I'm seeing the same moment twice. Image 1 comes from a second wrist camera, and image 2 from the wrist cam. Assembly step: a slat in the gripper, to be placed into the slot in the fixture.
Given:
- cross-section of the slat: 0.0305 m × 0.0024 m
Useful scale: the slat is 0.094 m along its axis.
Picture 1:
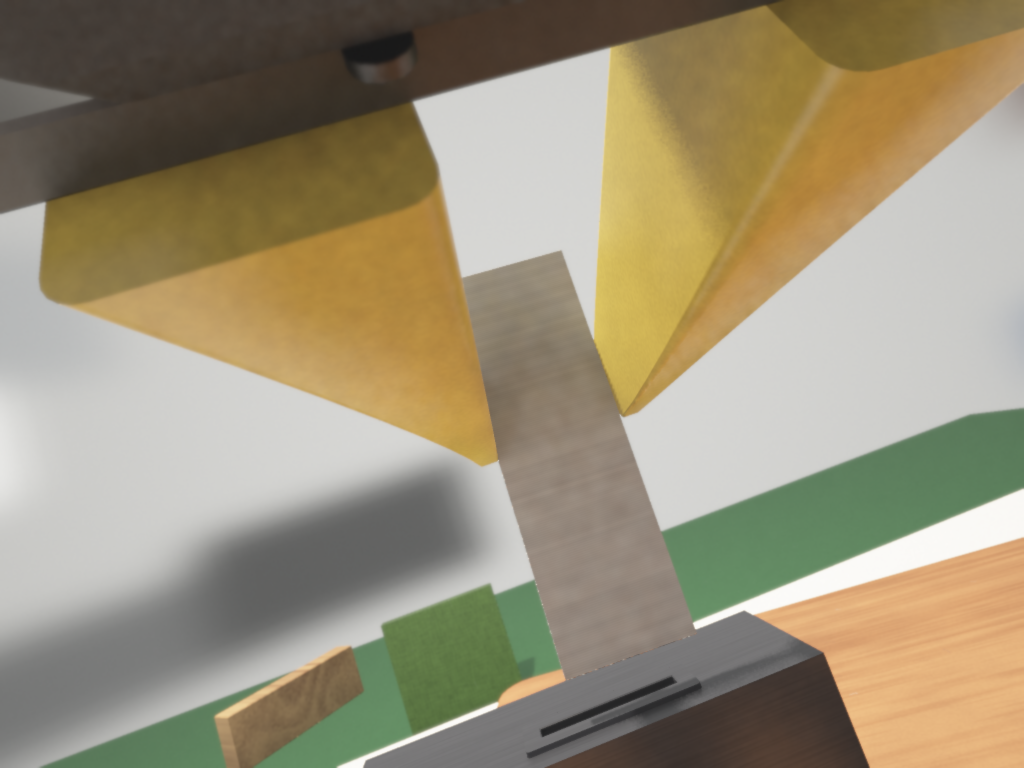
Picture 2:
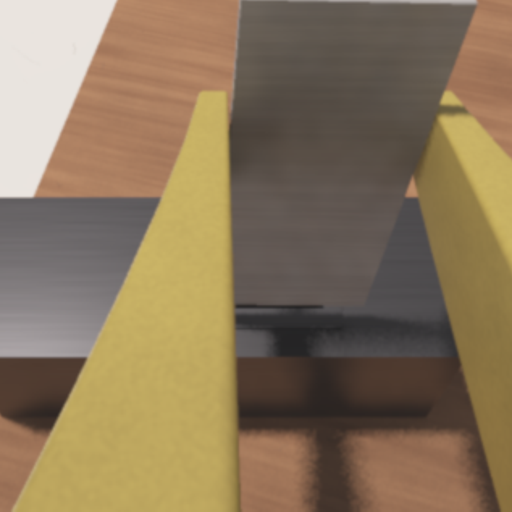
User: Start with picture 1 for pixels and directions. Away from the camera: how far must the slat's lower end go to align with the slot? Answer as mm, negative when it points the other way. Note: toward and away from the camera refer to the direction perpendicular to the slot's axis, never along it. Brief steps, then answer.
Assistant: Picture 1: leading end at (631, 655), slot at (608, 705)
Picture 2: leading end at (289, 299), slot at (249, 298)
Let g be the gap along the axis, d the offset away from picture 1's camera, and s the offset to the right in picture 1
s ≈ 8.2 mm
In picture 1 it looks 7.2 mm out along the axis: 0.91 g + 0.41 d - 0.01 s = 7.2
In picture 2 it looks 0.7 mm out along the axis: 0.34 g + 0.94 d + 0.02 s = 0.7
Solving: g = 9.3 mm, d = -2.8 mm
Answer: 2.8

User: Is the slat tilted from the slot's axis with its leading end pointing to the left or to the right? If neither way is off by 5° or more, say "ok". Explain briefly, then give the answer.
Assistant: Leading end at (631, 655)
50 mm back along its center line: (558, 436)
If it were straight, that would be at (553, 438)
The difference has a component of 5.5 px to the right
At about 4.3 px/mm, that's 5.5 / 4.3 = 1.3 mm
Its top leans asin(1.3 / 50) = 1° that way, so its leading end points to the left
Answer: ok

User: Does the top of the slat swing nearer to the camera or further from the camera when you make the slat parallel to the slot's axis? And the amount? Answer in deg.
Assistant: 3° nearer
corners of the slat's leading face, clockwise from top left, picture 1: (564, 677), (693, 631), (697, 634), (565, 681)
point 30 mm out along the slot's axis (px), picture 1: (562, 571)
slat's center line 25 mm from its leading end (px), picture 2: (302, 243)
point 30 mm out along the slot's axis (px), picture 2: (254, 239)
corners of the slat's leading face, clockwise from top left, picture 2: (216, 292), (362, 294), (363, 306), (216, 304)
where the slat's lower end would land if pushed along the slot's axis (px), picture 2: (286, 315)
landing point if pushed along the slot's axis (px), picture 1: (646, 698)
